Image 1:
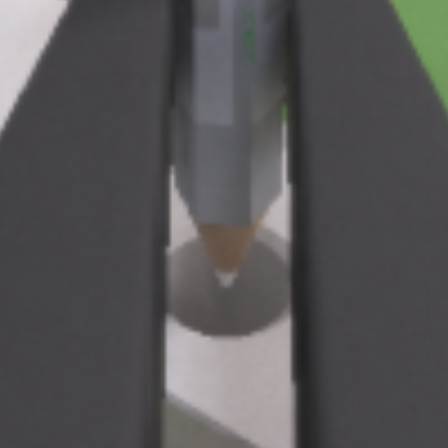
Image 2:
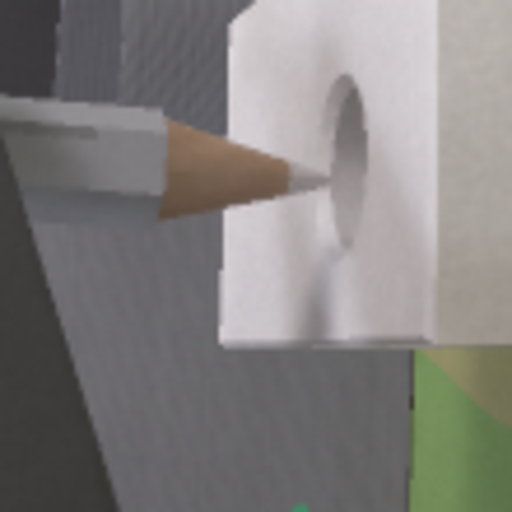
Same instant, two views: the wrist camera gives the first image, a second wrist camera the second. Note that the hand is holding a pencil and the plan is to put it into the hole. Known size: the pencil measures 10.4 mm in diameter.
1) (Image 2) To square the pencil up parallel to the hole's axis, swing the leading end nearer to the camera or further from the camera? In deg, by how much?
Further, 1 deg

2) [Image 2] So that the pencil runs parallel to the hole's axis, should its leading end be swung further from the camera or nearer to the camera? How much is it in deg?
Further, 1 deg

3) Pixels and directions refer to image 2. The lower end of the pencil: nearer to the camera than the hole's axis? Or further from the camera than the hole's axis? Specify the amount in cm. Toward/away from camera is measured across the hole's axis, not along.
Nearer, 0.12 cm

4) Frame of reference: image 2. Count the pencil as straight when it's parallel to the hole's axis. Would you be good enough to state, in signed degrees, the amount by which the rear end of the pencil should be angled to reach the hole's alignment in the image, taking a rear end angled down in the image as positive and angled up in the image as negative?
+2°

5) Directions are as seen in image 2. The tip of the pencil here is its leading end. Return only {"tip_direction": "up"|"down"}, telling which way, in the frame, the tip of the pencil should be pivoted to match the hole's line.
{"tip_direction": "up"}
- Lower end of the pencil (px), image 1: (225, 283)
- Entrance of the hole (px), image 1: (225, 277)
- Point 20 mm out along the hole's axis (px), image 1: (226, 155)
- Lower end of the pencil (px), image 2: (328, 181)
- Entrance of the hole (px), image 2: (339, 167)
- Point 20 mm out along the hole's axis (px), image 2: (110, 159)
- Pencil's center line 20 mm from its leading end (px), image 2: (95, 165)
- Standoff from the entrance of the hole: 0.13 cm
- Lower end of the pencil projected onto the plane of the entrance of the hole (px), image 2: (342, 181)
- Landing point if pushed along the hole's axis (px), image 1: (225, 290)
